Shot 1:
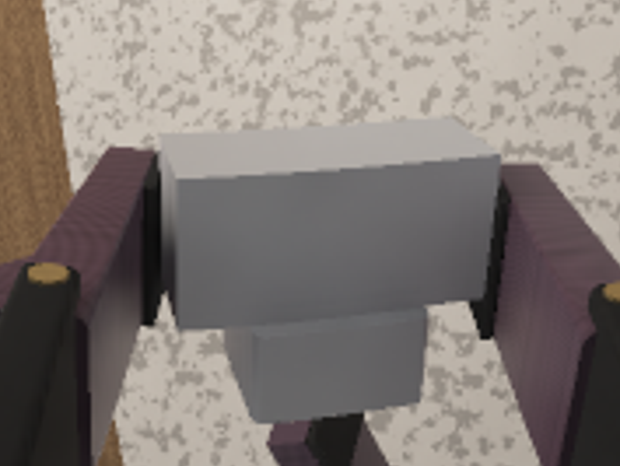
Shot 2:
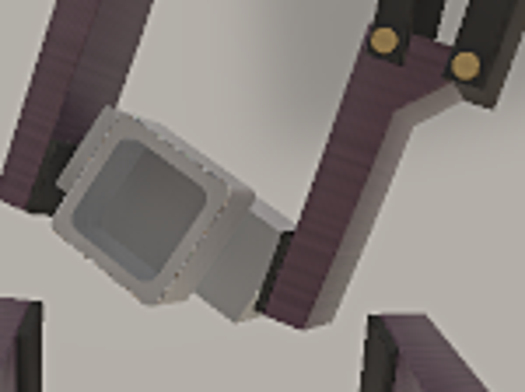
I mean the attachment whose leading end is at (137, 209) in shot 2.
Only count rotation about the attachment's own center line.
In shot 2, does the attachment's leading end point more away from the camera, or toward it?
Toward
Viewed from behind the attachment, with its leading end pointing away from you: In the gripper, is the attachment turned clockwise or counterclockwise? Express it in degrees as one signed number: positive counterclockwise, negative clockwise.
14
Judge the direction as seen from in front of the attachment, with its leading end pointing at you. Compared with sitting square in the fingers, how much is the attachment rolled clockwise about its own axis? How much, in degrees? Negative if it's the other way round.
14
